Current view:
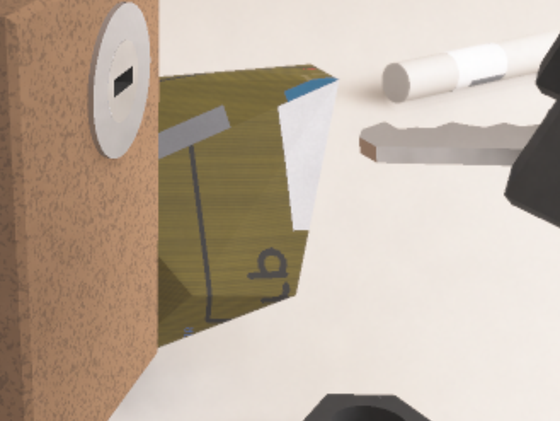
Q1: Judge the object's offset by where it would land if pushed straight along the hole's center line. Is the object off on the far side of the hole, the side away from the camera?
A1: No
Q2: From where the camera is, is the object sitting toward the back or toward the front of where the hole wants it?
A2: front
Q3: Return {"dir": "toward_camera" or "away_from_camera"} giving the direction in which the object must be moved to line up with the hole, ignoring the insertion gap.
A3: {"dir": "away_from_camera"}
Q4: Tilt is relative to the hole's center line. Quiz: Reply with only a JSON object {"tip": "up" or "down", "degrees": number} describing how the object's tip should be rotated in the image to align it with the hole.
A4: {"tip": "up", "degrees": 6}
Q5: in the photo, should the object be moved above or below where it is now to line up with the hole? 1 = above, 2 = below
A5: 1
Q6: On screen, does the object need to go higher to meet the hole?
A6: Yes
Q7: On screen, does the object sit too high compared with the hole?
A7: No
